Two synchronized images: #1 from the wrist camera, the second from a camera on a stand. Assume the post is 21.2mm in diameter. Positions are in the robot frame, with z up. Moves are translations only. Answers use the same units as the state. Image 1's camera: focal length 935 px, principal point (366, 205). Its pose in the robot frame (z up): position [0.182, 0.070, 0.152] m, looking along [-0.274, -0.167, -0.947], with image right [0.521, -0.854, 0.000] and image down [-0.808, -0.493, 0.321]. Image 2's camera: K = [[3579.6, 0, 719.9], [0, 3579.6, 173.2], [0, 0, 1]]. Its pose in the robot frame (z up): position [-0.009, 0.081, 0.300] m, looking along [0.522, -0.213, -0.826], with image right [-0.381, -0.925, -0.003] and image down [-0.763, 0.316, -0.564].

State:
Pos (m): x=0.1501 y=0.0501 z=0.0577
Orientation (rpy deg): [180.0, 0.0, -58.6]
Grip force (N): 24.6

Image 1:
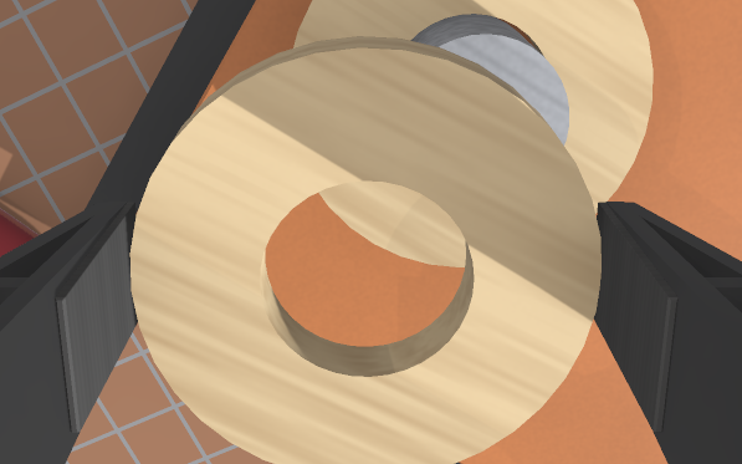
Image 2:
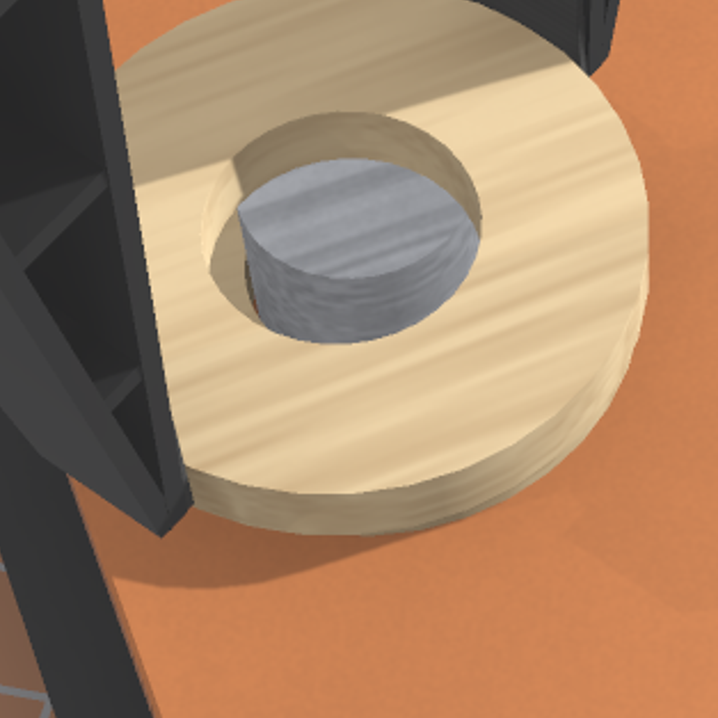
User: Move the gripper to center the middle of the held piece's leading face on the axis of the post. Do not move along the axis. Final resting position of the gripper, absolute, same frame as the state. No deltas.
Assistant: x=0.1677 y=0.0445 z=0.0577

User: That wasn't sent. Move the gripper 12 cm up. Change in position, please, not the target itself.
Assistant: x=0.0000 y=0.0000 z=0.1200
